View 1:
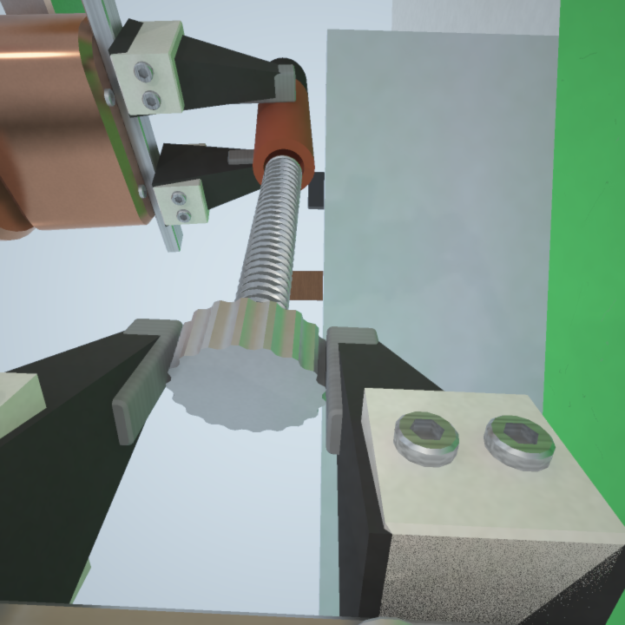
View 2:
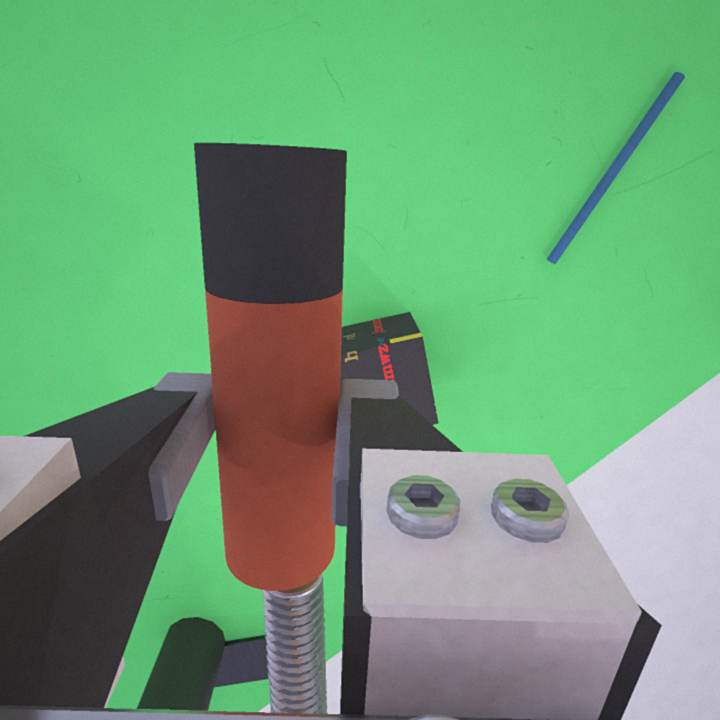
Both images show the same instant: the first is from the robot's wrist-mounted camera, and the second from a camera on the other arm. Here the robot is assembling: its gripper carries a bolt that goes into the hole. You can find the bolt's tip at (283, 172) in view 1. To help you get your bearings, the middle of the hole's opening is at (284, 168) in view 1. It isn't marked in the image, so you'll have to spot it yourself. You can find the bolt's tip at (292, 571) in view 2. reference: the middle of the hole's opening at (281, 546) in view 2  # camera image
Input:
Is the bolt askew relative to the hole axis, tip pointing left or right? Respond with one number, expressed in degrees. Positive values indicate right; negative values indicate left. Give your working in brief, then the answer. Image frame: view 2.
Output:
Tip at (292, 571)
30 mm back along its center line: (298, 690)
If it were straight, that would be at (293, 679)
The difference has a component of 4.2 px right
At about 4.81 px/mm, that's 4.2 / 4.81 = 0.9 mm
Its rear end leans asin(0.9 / 30) = 2° that way, so its tip points left
Answer: -2
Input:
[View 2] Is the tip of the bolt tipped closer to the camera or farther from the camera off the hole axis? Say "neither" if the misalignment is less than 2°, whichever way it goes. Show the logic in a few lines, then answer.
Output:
Tip at (292, 571)
30 mm back along its center line: (298, 690)
If it were straight, that would be at (293, 679)
The difference has a component of 12.3 px closer to the camera
At about 4.71 px/mm, that's 12.3 / 4.71 = 2.6 mm
Its rear end leans asin(2.6 / 30) = 5° that way, so its tip points farther from the camera
Answer: farther
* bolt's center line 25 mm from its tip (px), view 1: (275, 218)
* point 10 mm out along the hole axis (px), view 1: (284, 185)
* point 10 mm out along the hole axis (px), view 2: (281, 587)
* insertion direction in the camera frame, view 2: [0.04, -0.93, -0.36]
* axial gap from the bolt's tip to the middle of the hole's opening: 6.0 mm
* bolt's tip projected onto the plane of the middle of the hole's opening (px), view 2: (292, 547)
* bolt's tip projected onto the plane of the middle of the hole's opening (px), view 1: (283, 162)
